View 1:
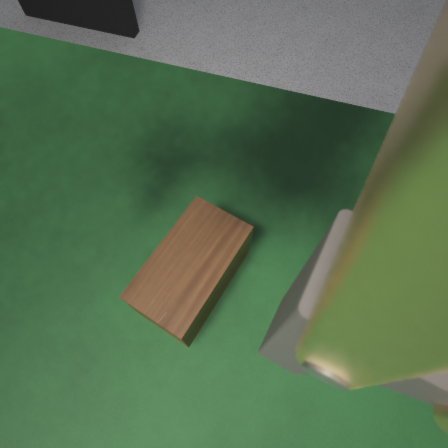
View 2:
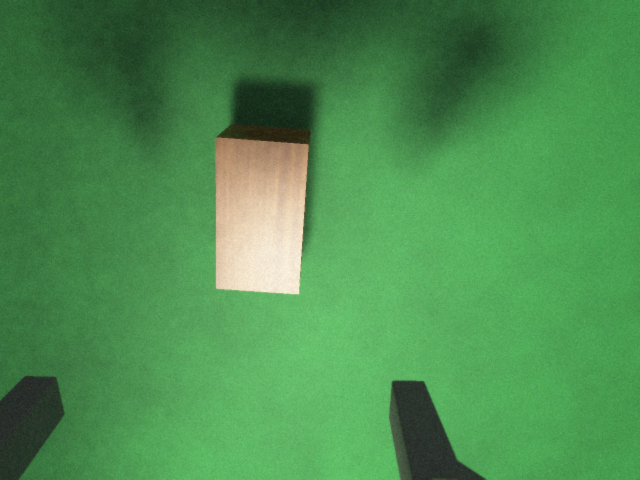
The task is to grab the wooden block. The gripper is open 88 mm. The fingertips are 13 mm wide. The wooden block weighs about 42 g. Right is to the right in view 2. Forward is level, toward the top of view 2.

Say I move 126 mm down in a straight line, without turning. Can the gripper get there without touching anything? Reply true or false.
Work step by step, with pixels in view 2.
Path of the gripper's tip: (225, 398) to (270, 232)
Height above the table: 108 mm to -18 mm
After 108 mm, a finger hits the table at (361, 234).
Answer: false
